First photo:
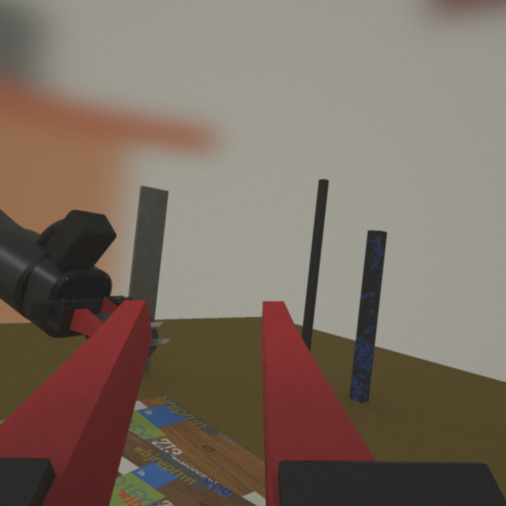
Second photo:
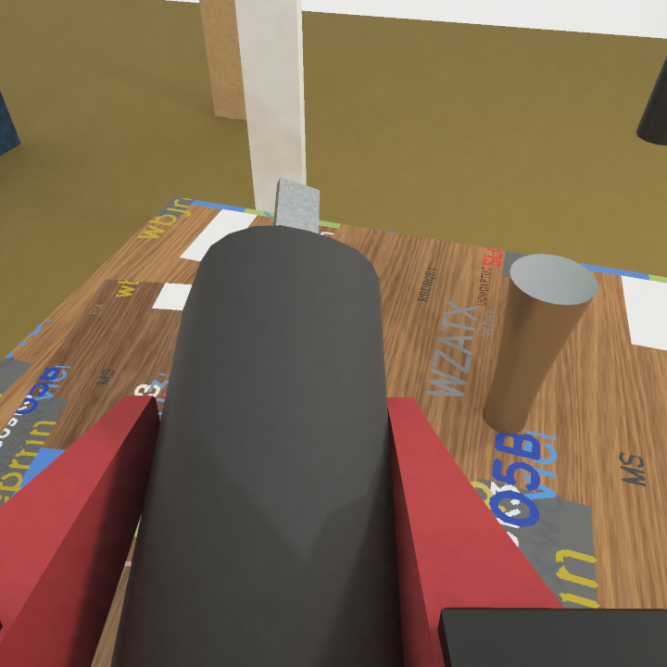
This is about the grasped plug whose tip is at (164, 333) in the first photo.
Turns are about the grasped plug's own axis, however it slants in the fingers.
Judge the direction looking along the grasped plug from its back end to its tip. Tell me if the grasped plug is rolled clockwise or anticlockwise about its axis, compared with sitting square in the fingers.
clockwise
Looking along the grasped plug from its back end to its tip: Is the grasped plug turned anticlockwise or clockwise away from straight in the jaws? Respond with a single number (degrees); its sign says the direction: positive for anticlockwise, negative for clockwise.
-24
